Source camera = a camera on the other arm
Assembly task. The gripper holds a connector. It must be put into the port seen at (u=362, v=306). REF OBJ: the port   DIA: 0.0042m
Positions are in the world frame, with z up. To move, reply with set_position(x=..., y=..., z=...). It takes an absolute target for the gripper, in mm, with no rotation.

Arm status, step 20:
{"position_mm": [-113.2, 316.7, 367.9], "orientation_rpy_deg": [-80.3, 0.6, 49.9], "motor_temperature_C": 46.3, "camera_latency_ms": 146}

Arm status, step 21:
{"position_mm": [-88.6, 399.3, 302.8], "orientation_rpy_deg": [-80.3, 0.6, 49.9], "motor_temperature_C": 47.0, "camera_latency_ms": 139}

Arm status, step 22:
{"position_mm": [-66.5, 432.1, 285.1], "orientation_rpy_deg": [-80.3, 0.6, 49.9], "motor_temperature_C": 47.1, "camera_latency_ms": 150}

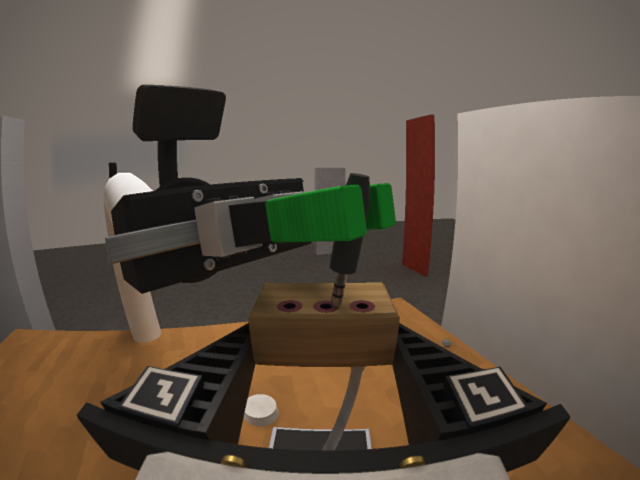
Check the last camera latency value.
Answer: 150 ms
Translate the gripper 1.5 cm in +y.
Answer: set_position(x=-66.5, y=447.1, z=285.1)
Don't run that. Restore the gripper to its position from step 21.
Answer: set_position(x=-88.6, y=399.3, z=302.8)
